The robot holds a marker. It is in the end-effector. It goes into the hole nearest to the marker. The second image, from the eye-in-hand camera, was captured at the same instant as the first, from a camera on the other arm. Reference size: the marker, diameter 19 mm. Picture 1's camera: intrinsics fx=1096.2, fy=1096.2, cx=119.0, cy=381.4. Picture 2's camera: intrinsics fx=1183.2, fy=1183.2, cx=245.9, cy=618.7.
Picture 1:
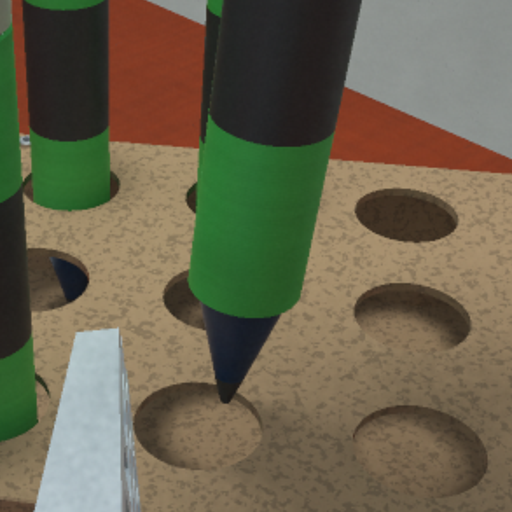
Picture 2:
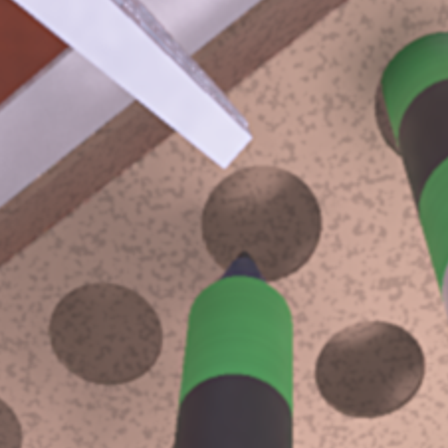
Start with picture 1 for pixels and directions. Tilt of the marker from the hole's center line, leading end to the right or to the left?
Left

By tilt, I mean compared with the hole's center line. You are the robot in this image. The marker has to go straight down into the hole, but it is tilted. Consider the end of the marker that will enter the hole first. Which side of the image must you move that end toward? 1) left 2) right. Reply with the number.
2

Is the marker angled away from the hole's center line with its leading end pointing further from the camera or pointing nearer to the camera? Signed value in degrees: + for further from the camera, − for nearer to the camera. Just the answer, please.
-0.9
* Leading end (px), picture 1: [225, 400]
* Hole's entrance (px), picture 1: [197, 424]
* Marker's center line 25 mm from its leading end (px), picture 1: [243, 288]
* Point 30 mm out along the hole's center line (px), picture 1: [206, 293]
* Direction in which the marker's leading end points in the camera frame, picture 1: [-0.06, 0.76, 0.64]
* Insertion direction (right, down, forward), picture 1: [0.00, 0.76, 0.65]
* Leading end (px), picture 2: [244, 254]
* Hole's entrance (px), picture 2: [261, 226]
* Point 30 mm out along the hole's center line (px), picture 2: [265, 296]
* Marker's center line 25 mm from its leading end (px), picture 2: [240, 321]
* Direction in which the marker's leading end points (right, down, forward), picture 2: [0.03, -0.70, 0.71]
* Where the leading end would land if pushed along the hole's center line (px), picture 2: [243, 241]
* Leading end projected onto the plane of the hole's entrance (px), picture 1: [223, 425]
